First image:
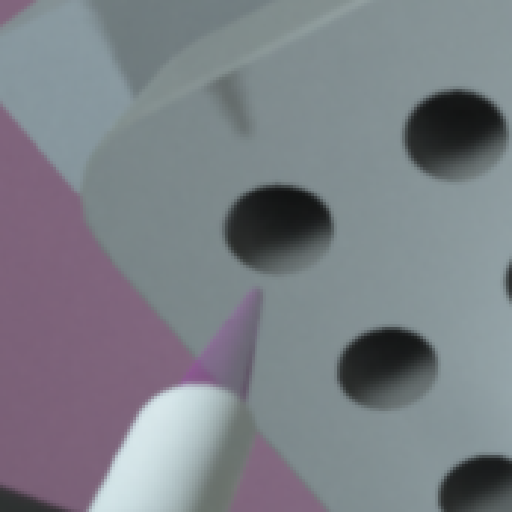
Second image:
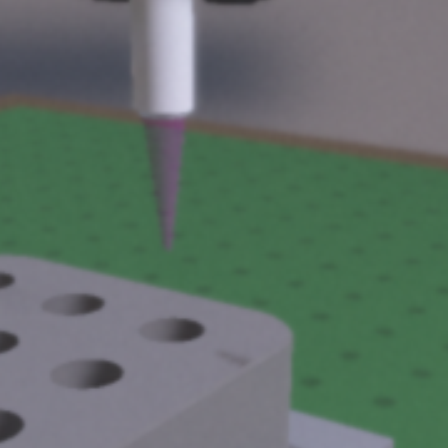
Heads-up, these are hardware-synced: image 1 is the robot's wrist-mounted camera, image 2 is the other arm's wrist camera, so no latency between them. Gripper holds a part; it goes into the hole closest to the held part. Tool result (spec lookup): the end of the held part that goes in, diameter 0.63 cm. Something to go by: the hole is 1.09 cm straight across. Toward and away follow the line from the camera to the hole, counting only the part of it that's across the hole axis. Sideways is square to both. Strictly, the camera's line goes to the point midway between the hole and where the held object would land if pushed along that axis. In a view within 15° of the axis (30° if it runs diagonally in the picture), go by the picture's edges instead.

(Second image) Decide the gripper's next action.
It's lined up and straight, so guide it straight in.
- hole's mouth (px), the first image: [279, 229]
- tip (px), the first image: [256, 292]
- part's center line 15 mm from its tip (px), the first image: [216, 384]
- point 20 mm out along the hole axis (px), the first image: [233, 333]
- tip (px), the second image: [167, 249]
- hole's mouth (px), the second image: [171, 330]
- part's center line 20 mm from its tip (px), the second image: [163, 118]
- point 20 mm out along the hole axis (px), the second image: [169, 208]
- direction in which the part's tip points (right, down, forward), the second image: [-0.01, 0.89, 0.45]
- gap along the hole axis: 14 mm
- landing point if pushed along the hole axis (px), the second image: [169, 331]
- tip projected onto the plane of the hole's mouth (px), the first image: [286, 225]
